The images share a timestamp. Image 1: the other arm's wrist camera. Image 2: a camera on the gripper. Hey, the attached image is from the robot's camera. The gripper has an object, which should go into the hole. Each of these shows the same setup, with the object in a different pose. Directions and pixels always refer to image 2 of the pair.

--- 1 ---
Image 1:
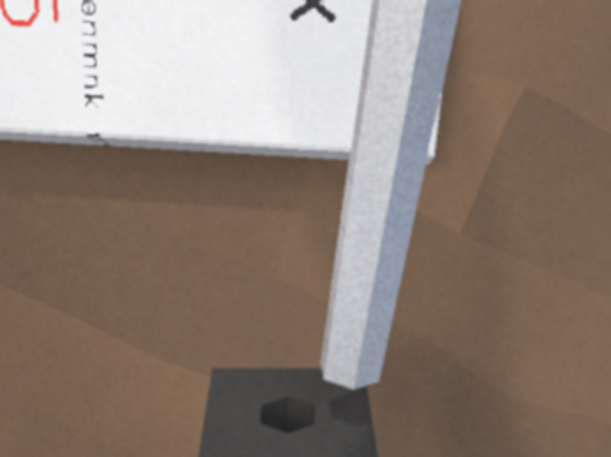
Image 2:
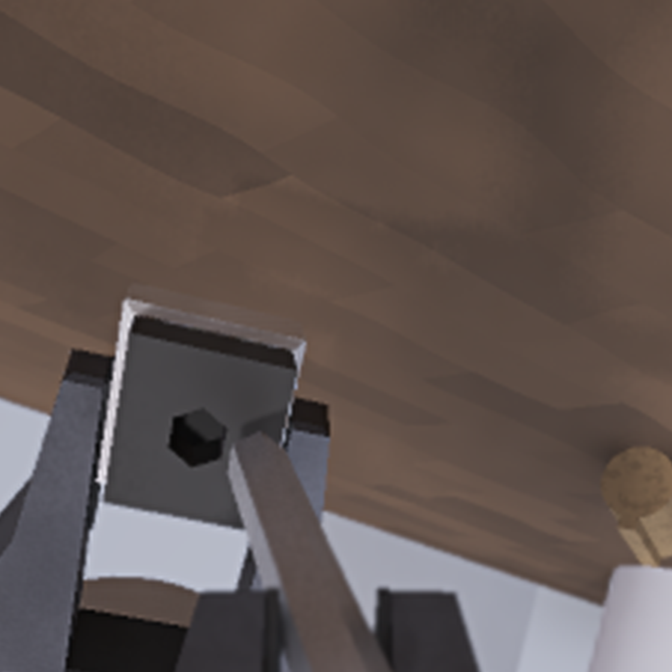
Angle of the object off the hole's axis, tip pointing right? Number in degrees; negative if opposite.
-5.5
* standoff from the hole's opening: 5.2 mm

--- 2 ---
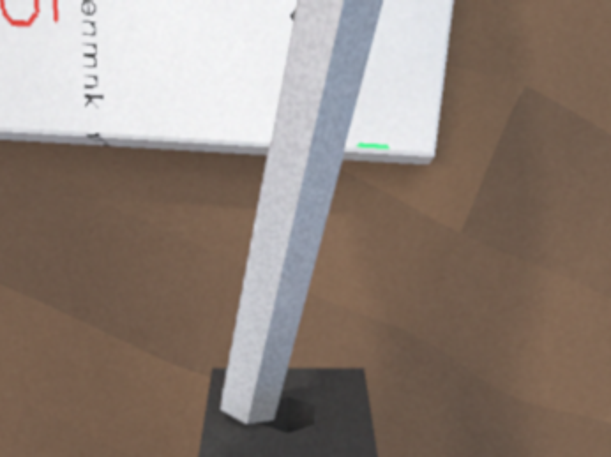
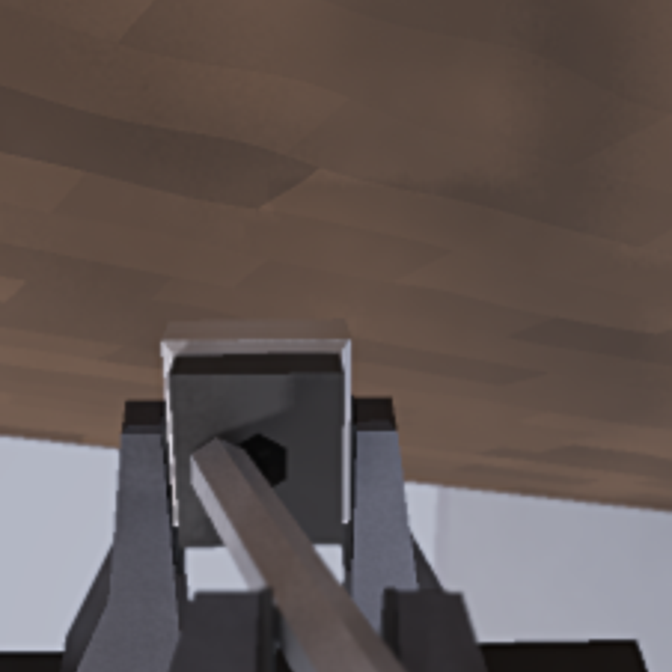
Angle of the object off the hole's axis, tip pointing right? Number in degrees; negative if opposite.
-13.1
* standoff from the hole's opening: 0.8 mm
